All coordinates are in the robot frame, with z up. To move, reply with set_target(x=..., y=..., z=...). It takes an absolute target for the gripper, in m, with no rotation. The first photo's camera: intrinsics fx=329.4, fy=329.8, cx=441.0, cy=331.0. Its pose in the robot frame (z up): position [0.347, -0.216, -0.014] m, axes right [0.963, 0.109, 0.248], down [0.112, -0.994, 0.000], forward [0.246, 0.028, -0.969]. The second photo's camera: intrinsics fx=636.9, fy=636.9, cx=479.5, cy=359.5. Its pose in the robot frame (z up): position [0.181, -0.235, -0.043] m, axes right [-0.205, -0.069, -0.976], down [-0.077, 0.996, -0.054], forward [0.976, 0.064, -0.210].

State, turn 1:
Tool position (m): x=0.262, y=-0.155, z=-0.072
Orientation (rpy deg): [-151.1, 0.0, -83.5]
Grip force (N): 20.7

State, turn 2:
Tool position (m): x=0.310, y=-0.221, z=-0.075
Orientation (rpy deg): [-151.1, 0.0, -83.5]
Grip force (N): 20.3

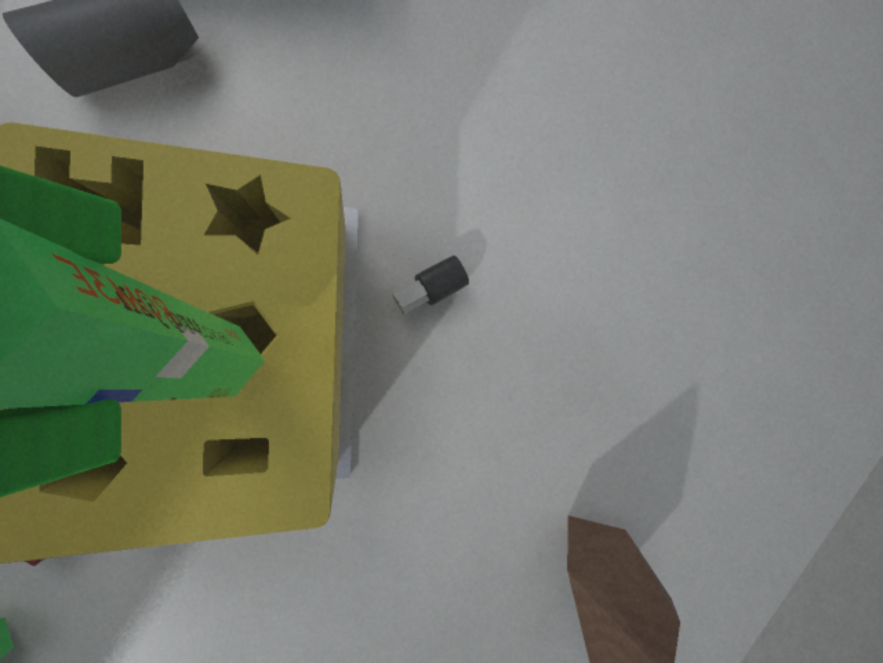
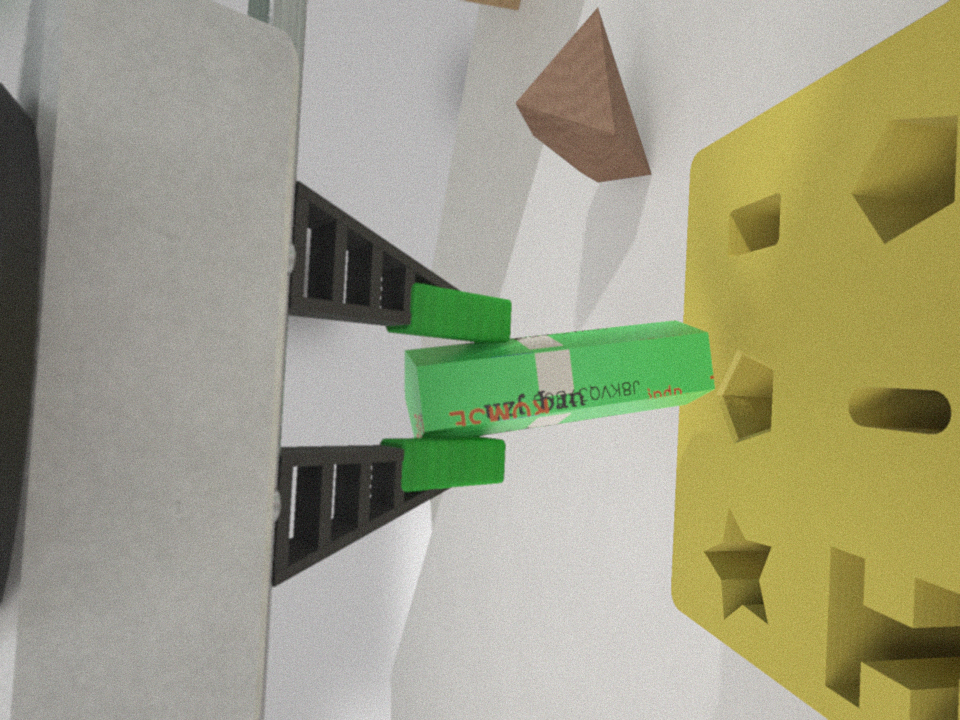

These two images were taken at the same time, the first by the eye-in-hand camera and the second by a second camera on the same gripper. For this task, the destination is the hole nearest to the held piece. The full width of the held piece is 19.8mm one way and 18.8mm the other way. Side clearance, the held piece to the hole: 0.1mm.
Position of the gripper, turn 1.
x=0.262, y=-0.155, z=-0.072

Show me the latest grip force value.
20.3 N

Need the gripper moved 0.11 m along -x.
set_target(x=0.200, y=-0.221, z=-0.075)

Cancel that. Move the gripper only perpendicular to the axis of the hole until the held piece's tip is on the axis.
set_target(x=0.309, y=-0.214, z=-0.075)
